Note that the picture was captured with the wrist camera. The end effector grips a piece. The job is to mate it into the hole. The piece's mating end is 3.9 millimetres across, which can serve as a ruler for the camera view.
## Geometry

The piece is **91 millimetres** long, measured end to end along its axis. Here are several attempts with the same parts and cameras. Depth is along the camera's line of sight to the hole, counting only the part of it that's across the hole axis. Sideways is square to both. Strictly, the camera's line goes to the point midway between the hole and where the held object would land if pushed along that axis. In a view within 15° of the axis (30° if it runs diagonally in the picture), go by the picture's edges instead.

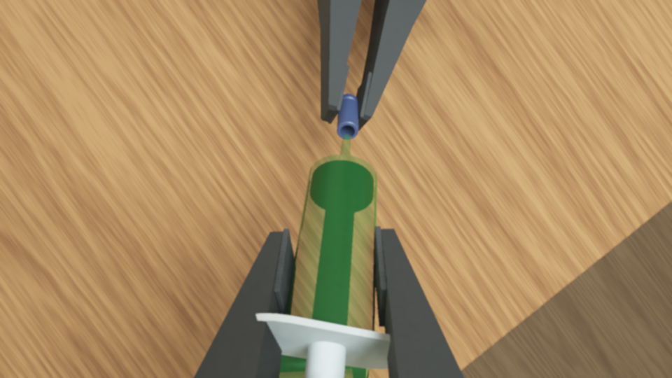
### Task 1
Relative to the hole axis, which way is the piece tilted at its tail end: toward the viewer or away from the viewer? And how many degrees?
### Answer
Away, 8°
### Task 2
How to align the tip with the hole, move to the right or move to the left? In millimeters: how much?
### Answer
0 mm
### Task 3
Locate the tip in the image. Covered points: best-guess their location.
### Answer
(346, 137)
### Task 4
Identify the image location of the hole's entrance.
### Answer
(347, 131)
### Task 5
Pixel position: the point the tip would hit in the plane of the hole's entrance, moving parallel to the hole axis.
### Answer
(346, 124)

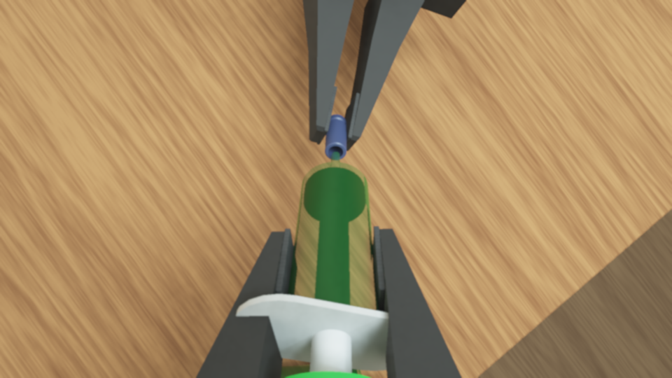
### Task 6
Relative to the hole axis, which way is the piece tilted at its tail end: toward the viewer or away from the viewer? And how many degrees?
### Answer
0°
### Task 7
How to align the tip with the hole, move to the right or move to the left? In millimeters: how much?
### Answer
0 mm
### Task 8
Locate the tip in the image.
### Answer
(335, 155)
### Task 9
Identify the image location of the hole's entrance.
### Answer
(335, 152)
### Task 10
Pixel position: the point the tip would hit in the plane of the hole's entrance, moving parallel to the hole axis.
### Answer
(335, 152)

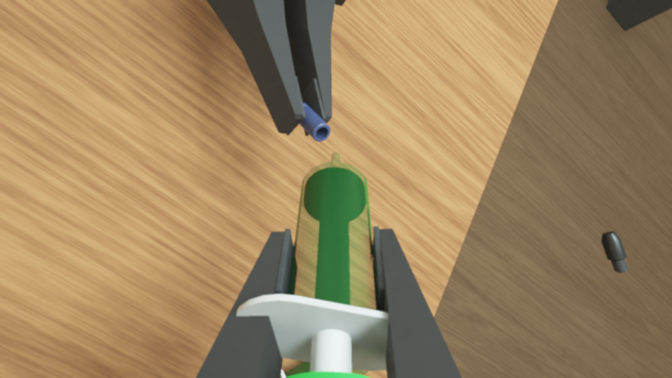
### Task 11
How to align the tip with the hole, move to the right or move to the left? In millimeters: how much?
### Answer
Right, 2 mm
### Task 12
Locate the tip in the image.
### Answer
(335, 155)
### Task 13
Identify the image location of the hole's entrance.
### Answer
(322, 133)
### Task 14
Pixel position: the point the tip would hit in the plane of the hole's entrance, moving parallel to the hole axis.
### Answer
(316, 134)

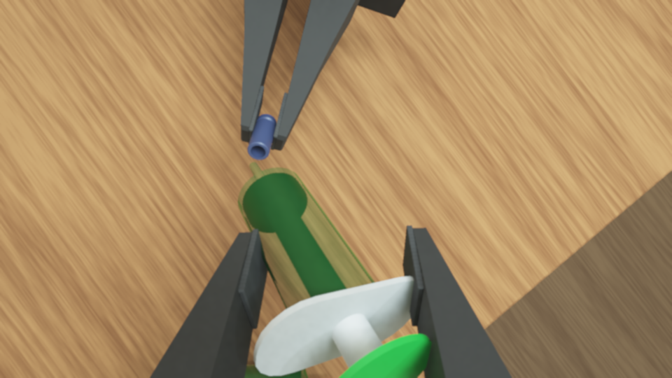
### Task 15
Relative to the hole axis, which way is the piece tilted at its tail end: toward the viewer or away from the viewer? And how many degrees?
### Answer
Toward, 12°
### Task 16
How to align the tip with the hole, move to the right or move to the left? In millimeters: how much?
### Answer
0 mm
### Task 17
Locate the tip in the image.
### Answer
(253, 165)
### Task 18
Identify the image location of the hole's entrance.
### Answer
(258, 151)
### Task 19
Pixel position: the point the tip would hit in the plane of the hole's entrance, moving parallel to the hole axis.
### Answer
(256, 154)
